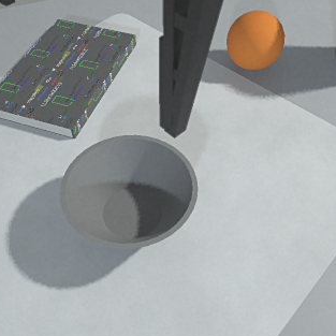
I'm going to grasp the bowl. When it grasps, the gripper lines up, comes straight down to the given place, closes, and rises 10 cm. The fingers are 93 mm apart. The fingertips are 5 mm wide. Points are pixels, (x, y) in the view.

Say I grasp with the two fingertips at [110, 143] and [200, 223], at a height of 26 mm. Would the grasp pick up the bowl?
Yes
